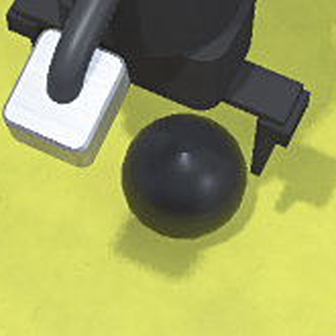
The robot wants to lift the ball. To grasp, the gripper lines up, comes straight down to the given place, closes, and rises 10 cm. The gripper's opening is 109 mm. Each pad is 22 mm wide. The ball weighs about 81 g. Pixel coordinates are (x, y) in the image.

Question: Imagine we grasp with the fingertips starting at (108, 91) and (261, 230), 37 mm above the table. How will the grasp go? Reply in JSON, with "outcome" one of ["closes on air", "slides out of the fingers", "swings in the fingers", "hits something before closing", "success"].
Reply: {"outcome": "success"}
